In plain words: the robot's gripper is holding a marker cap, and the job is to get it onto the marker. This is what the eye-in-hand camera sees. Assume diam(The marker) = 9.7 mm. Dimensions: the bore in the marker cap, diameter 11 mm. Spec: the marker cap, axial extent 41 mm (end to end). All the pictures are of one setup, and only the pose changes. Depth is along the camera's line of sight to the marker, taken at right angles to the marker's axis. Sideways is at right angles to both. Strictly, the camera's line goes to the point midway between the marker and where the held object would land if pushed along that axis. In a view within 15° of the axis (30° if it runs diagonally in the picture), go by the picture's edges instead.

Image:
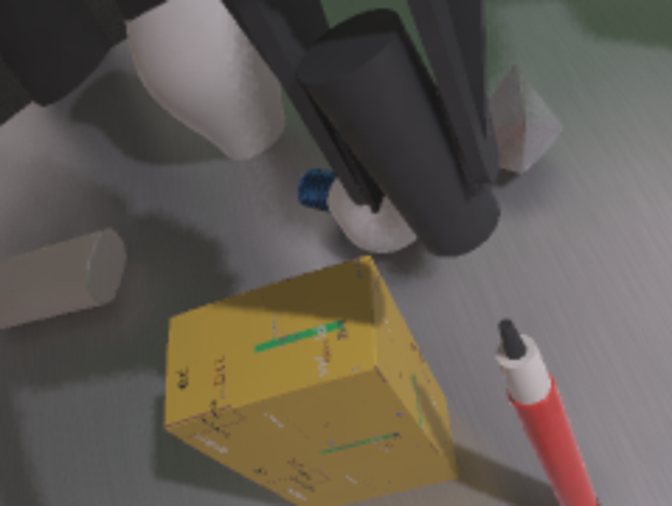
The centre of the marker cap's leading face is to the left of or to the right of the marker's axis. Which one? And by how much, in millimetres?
left, 0.8 mm

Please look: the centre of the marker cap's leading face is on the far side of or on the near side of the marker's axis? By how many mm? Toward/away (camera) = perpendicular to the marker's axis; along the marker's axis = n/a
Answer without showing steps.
far side, 1.6 mm

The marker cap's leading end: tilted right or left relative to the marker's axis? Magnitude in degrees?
right, 7.3 degrees

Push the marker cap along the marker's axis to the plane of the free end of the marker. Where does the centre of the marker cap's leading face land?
(499,320)

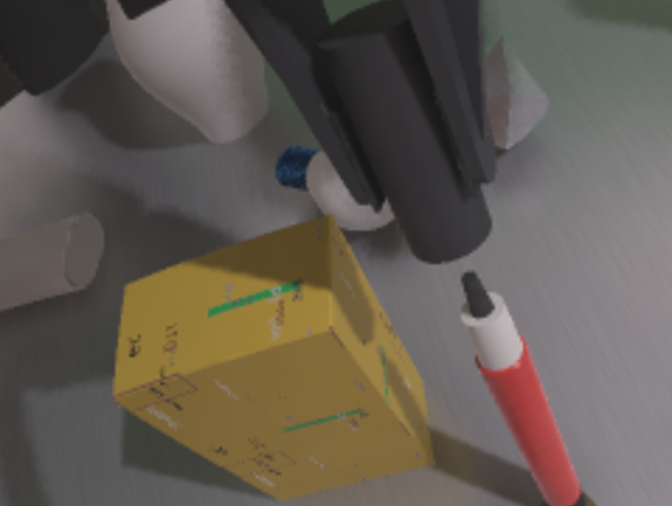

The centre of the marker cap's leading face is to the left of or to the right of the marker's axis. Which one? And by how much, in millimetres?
0.0 mm

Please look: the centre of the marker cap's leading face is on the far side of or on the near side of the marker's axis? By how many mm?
0.0 mm

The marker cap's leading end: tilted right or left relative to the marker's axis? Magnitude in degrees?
0.0 degrees

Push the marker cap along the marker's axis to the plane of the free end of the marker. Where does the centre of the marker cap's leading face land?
(468,276)

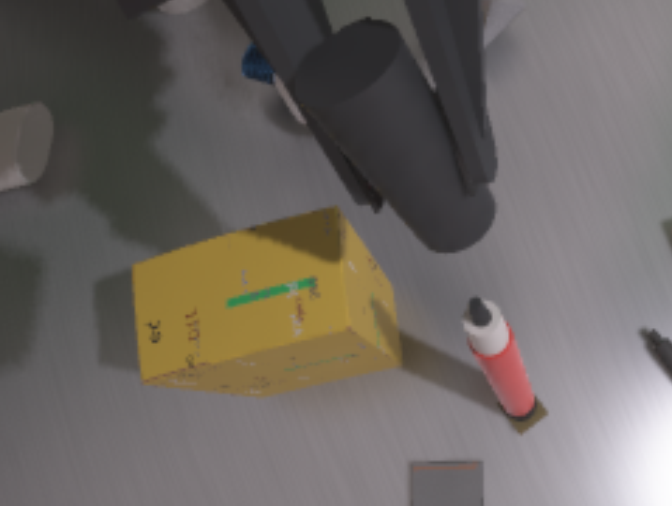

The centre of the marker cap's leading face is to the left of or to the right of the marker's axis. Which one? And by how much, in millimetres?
right, 2.7 mm

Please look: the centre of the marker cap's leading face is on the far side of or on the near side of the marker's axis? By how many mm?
far side, 3.0 mm

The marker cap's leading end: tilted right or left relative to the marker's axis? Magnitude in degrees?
right, 8.7 degrees

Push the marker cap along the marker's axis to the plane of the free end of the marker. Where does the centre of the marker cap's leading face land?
(482,286)

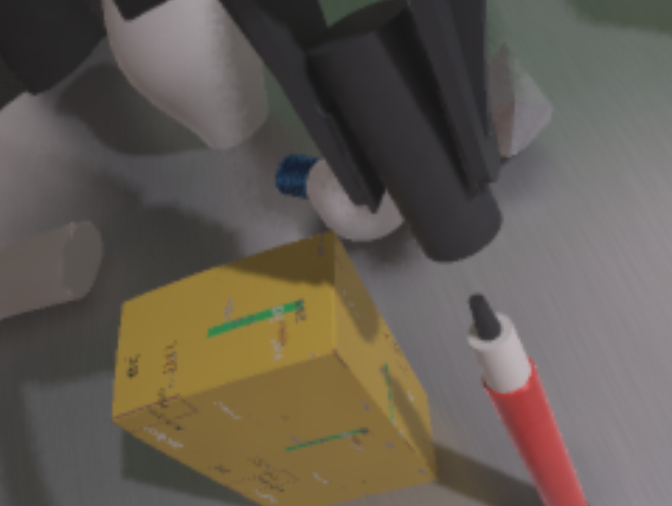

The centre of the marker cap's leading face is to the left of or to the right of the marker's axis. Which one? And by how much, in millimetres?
right, 2.1 mm

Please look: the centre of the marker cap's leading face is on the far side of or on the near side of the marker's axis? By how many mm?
far side, 4.9 mm

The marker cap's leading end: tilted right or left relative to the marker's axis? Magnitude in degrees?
right, 4.9 degrees

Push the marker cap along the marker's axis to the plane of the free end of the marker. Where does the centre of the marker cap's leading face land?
(480,277)

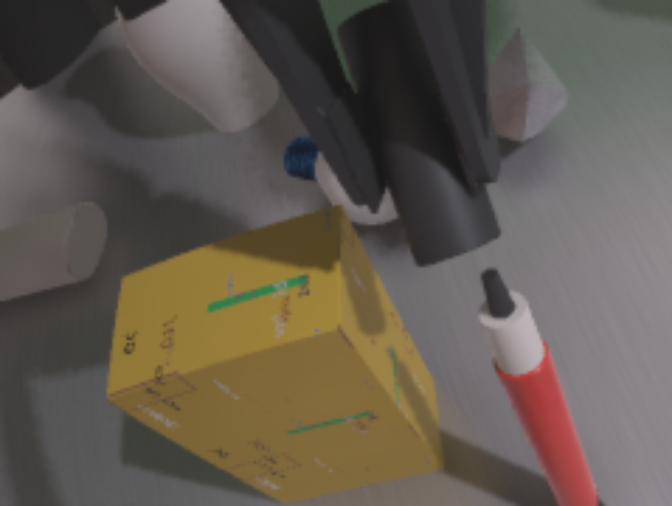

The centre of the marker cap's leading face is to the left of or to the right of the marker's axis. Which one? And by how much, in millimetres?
left, 3.1 mm

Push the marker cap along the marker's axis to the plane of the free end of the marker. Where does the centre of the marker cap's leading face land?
(470,278)

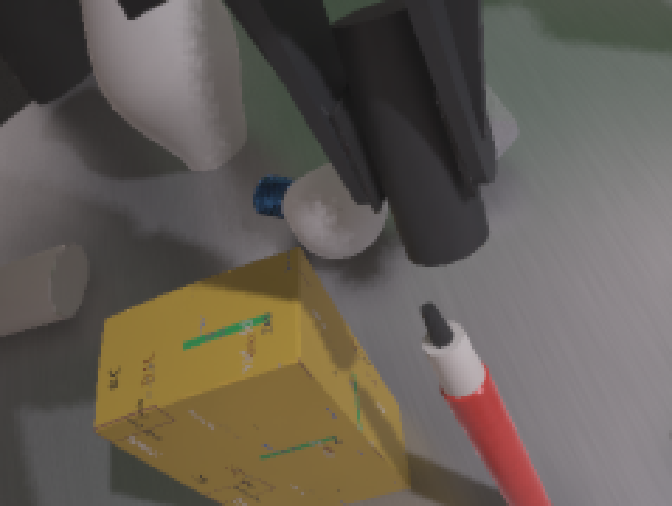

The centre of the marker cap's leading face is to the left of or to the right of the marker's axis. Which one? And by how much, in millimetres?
right, 8.0 mm

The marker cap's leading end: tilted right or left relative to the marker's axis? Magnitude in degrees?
left, 4.4 degrees

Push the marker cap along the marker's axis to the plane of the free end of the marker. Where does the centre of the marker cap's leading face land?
(472,300)

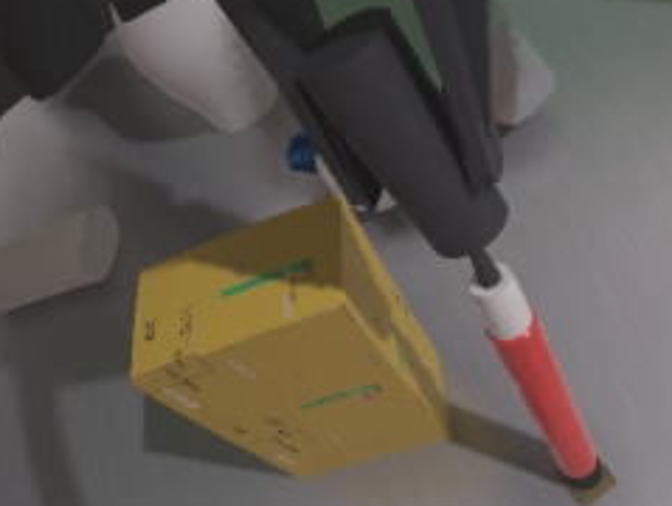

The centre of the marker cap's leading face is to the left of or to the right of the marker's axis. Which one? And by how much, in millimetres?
right, 0.8 mm

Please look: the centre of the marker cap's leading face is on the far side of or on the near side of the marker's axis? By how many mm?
near side, 4.6 mm

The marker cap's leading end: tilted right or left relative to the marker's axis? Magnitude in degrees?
right, 7.5 degrees

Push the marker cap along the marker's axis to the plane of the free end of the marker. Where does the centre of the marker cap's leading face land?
(486,261)

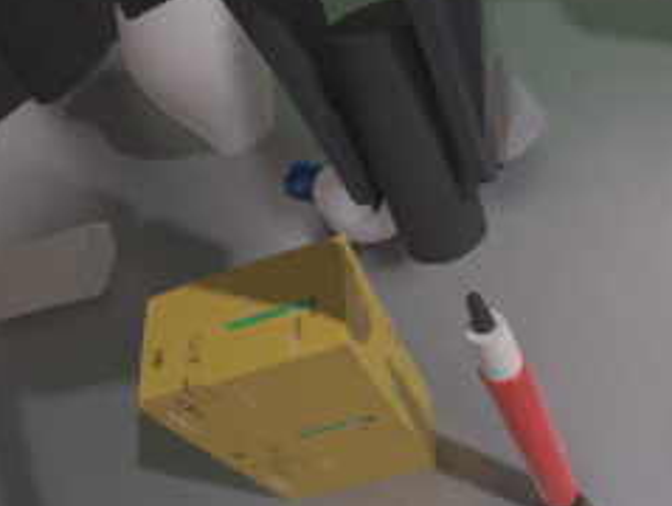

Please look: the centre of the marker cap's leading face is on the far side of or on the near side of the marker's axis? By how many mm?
near side, 4.8 mm

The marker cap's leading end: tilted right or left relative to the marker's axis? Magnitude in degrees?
left, 2.5 degrees

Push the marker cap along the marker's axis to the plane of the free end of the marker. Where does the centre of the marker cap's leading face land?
(479,313)
